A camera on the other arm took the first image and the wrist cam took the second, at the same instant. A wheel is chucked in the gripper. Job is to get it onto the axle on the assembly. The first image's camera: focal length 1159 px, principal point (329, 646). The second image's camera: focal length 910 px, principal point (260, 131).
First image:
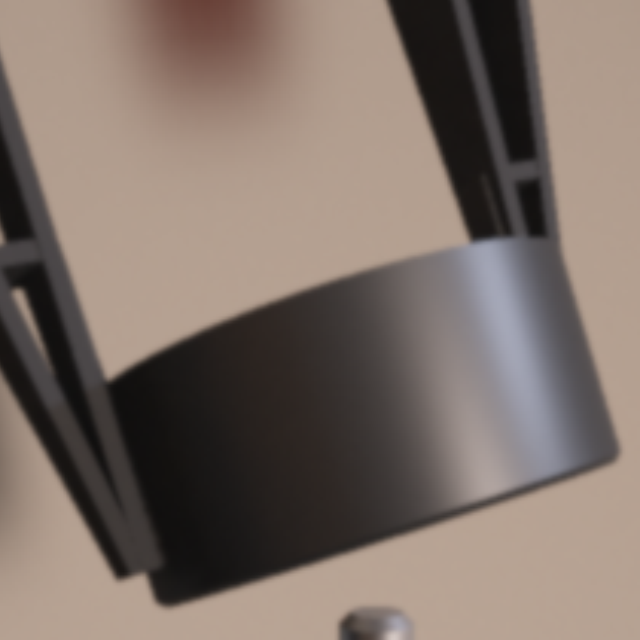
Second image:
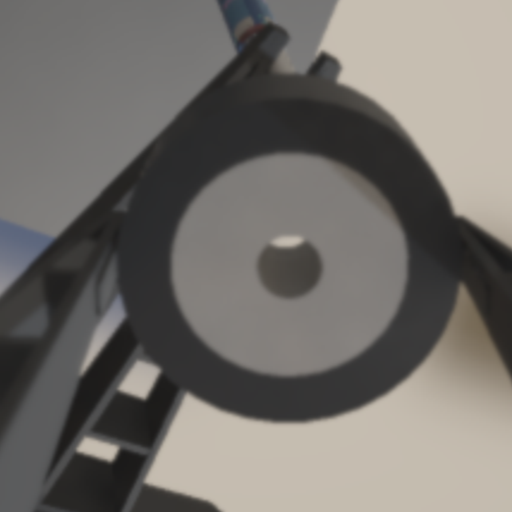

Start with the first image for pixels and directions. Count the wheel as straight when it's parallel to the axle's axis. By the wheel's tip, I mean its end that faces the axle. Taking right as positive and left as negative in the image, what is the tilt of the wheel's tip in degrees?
19°

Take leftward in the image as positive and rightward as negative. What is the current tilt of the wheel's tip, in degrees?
-19°

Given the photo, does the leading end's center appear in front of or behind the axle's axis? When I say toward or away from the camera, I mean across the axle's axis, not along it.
in front

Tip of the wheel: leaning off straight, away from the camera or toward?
Toward

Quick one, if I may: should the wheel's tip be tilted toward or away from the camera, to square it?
Away
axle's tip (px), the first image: (376, 611)
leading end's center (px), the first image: (386, 535)
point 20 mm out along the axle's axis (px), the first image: (379, 433)
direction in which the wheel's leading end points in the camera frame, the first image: [0.31, 0.95, 0.09]
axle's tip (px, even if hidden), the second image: (301, 142)
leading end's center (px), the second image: (285, 219)
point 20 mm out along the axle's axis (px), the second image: (331, 209)
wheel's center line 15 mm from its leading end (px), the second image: (288, 252)
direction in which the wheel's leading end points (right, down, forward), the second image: [0.00, -0.23, 0.97]
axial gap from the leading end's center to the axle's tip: 10.3 mm
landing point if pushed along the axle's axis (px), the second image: (272, 185)
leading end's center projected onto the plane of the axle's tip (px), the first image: (385, 632)

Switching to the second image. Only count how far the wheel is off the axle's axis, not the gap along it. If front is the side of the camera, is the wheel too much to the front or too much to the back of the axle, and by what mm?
Too much to the back, 6.2 mm.

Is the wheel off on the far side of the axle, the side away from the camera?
Yes
